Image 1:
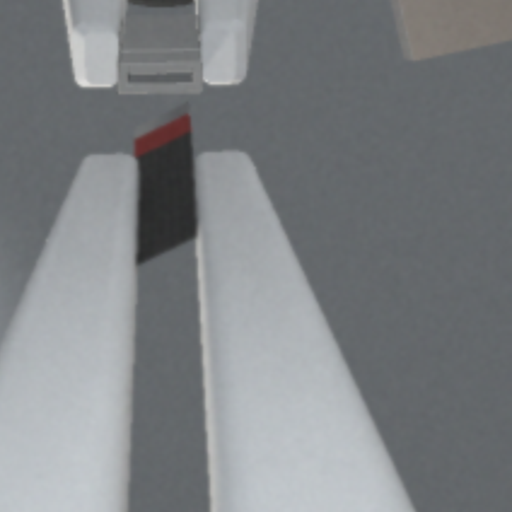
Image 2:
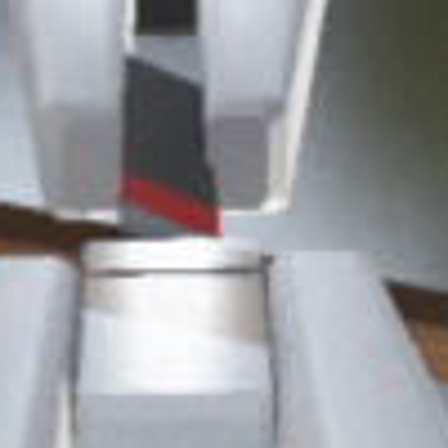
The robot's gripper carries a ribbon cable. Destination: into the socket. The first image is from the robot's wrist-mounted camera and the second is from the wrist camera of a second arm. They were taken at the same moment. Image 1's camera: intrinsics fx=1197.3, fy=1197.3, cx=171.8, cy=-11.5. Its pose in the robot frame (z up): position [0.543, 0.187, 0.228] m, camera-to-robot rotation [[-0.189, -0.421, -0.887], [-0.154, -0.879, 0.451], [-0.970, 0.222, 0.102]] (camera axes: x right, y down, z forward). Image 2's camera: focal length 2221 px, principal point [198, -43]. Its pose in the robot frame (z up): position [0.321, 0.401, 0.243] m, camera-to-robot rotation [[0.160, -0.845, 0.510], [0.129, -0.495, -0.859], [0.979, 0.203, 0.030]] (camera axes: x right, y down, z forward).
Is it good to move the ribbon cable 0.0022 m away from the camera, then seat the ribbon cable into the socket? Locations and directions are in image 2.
Not yet. That move goes the wrong way. Turn the ribbon cable 26 deg clockwise, as seen from its back end. Shift the ribbon cable 0.0022 m toward the camera. Then push it straight in.
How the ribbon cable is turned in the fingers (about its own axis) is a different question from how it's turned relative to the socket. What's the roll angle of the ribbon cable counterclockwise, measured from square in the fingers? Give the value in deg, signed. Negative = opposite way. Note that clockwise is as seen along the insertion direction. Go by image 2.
26
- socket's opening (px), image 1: [160, 78]
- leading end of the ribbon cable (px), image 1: [162, 116]
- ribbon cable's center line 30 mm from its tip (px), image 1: [164, 215]
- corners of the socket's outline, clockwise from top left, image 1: [127, 74], [191, 73], [191, 83], [128, 84]
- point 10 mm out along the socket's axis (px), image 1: [159, 104]
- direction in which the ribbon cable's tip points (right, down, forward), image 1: [-0.02, -0.28, 0.96]
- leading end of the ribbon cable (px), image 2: [171, 246]
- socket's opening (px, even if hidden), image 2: [174, 270]
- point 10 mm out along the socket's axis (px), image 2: [173, 213]
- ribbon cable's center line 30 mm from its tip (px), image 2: [167, 105]
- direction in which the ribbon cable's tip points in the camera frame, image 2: [0.02, 0.29, -0.96]
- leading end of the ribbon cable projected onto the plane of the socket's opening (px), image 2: [171, 298]
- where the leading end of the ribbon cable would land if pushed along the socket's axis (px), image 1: [162, 93]
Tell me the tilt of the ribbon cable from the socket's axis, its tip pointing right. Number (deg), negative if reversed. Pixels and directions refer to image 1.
-1
